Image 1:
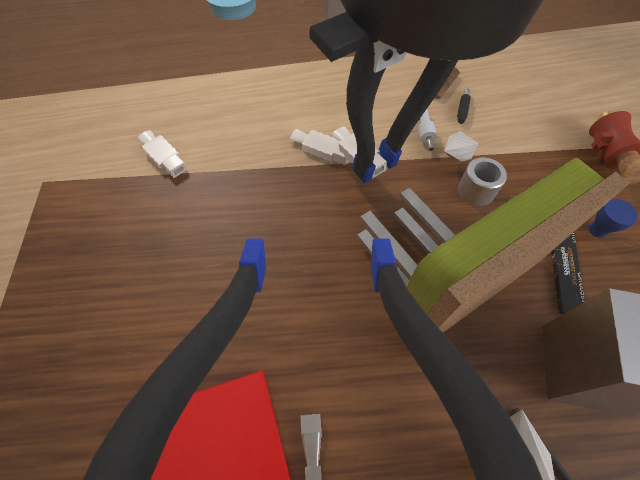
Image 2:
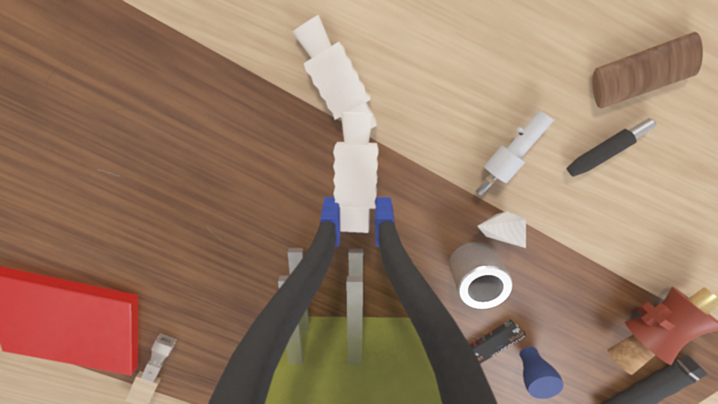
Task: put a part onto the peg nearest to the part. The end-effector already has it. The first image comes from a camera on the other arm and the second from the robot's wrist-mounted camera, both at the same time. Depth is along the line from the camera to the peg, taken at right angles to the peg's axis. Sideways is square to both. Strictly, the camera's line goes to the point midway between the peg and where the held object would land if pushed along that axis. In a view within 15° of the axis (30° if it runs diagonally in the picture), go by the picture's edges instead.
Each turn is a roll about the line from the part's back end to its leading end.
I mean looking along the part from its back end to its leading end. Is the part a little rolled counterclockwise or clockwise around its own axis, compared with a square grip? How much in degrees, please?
Clockwise, 3.5°

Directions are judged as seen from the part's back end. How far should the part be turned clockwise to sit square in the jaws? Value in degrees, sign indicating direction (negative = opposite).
-3.5
